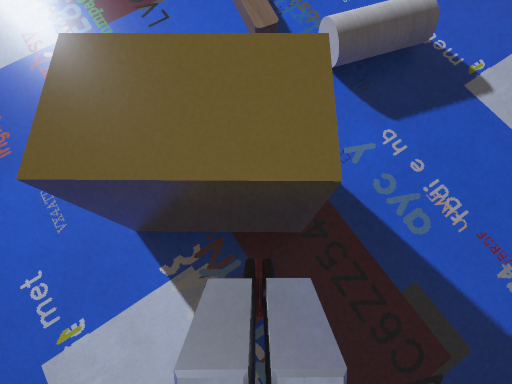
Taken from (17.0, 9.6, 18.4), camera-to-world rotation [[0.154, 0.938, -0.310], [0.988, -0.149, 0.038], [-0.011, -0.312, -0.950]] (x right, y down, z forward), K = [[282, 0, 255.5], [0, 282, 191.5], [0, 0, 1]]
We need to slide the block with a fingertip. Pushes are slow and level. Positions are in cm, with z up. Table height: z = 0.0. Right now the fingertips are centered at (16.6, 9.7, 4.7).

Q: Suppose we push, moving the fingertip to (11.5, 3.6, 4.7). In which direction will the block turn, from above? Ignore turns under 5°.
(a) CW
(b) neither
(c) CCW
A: a

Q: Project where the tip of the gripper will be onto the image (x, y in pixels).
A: (125, 192)

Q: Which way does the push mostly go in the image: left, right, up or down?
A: left

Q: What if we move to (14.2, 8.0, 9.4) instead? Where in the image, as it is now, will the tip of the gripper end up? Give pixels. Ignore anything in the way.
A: (197, 205)

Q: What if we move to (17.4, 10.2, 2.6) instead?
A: (271, 289)
